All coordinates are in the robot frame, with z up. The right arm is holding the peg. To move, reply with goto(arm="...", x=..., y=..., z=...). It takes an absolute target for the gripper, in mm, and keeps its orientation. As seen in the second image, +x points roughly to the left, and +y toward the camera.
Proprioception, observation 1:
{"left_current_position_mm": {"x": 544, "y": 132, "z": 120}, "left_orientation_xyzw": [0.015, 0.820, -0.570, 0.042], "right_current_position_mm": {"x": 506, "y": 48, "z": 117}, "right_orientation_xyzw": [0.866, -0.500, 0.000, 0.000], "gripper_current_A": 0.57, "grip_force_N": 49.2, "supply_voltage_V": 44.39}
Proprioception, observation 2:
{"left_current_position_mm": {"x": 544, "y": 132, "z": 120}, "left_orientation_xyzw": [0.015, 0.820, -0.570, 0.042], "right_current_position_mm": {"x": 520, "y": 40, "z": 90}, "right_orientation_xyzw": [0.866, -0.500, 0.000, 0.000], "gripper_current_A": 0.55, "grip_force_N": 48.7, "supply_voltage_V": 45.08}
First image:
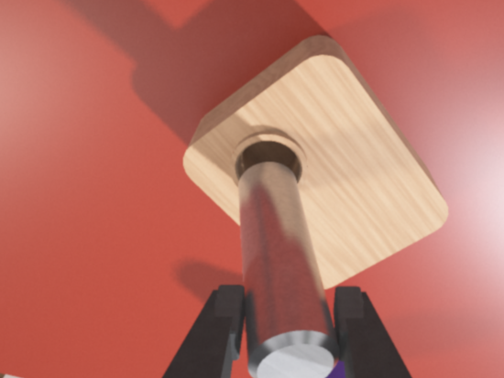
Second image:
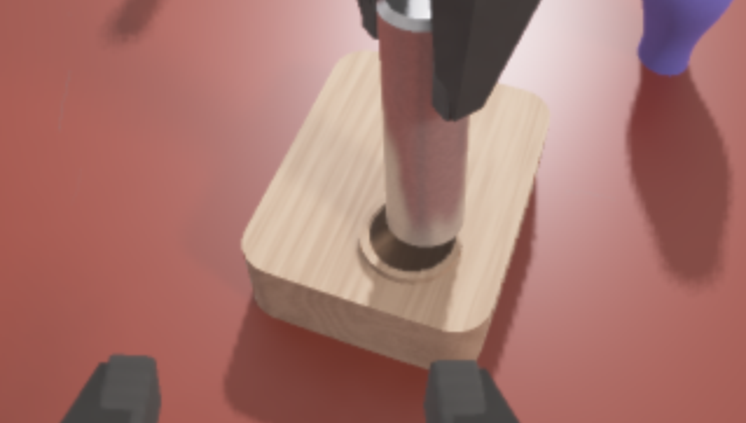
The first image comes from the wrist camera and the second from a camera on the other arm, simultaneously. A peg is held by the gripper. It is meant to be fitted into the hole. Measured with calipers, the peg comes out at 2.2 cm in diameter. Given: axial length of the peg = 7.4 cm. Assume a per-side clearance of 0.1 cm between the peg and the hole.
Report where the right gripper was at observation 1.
{"x": 506, "y": 48, "z": 117}
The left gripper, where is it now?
{"x": 544, "y": 132, "z": 120}
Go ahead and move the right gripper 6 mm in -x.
goto(arm="right", x=514, y=40, z=90)
